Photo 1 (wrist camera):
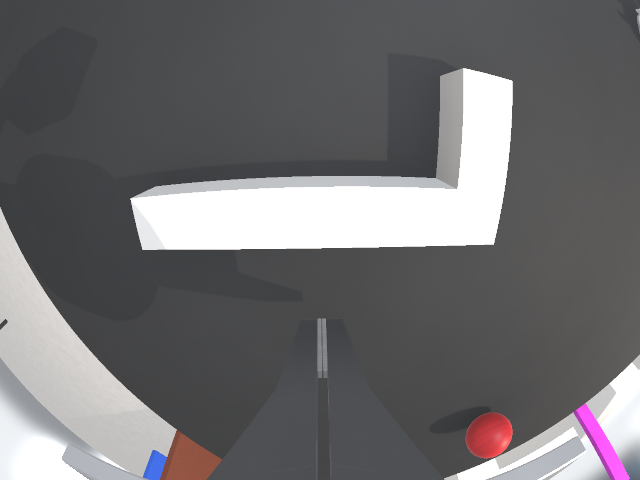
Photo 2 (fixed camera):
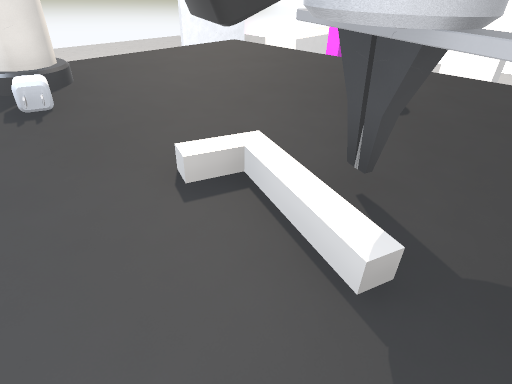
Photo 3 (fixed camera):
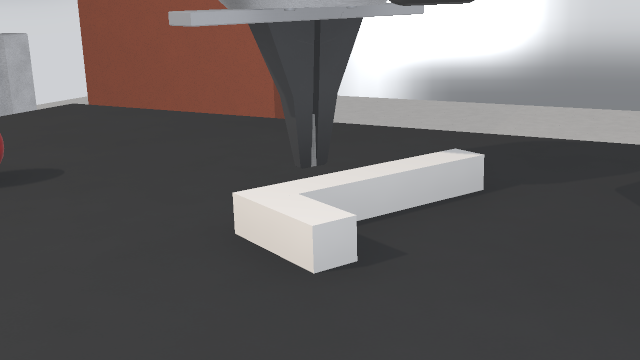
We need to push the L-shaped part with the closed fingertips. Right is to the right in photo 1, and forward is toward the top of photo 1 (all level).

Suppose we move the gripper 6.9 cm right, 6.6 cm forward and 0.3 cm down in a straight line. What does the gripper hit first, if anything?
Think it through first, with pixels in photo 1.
Path of the gripper's tip: [321, 322] to [511, 157]
Height above the table: 1.3 cm to 0.9 cm
After 4.6 cm, a finger hits the L-shaped part at [448, 245].
Answer: The L-shaped part
